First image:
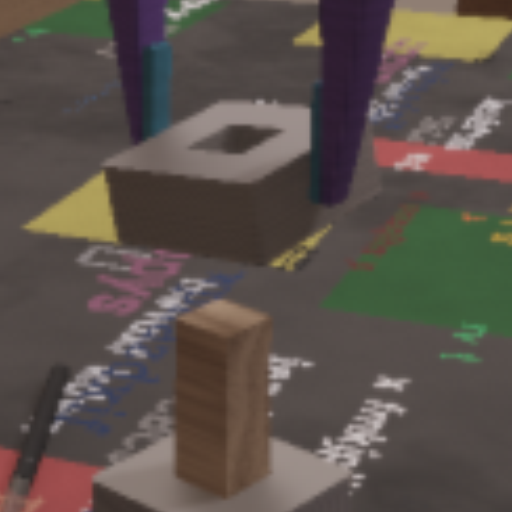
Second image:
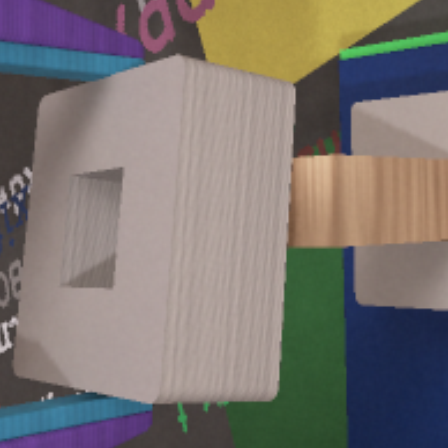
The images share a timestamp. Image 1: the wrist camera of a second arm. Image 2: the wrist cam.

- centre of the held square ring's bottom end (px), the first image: x=250, y=216
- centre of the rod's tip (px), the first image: x=223, y=317
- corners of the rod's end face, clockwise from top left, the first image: x=175, y=318, x=220, y=298, x=272, y=316, x=227, y=337
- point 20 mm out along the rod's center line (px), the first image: x=224, y=214
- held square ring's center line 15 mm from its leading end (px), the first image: x=236, y=139
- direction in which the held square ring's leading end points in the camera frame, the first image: [0.17, 0.97, 0.18]
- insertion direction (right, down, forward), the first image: [-0.01, 0.99, 0.17]
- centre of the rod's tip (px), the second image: x=302, y=201
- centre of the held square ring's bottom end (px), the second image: x=200, y=240
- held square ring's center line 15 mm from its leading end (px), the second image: x=90, y=229
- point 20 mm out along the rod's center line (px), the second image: x=193, y=202
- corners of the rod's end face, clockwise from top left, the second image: x=270, y=159, x=335, y=154, x=337, y=247, x=272, y=246
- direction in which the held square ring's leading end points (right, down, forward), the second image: [0.76, 0.14, 0.64]
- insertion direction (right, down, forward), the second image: [0.67, 0.03, 0.74]
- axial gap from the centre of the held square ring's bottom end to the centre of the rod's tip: 20.3 mm
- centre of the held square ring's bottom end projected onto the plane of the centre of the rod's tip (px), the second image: x=311, y=235
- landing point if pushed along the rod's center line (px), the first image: x=248, y=321
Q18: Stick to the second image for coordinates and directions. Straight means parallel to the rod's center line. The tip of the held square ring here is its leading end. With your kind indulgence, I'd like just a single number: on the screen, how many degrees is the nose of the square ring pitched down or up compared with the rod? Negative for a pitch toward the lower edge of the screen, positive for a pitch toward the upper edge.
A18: -7°
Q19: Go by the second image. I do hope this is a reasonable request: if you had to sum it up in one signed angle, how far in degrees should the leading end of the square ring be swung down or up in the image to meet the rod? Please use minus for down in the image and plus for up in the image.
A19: +7°
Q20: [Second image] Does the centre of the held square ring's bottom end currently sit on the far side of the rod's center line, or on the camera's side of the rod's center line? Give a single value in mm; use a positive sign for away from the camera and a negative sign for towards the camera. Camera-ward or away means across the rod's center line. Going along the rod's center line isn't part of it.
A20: -1.6
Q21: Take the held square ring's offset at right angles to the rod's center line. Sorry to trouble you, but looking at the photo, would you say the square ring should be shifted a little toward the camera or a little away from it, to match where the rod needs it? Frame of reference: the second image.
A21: away
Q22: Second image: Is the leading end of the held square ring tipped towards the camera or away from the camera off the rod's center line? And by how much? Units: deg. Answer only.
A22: towards, 7 degrees
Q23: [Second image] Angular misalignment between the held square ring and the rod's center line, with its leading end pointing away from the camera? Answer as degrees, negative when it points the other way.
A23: -7
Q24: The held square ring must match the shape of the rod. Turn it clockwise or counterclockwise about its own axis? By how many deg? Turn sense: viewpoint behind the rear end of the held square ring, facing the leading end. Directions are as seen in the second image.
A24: clockwise, 1 degree
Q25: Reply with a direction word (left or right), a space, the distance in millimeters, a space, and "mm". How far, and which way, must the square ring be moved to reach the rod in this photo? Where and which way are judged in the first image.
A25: left 4.6 mm
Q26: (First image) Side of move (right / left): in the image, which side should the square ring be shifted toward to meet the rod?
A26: Left
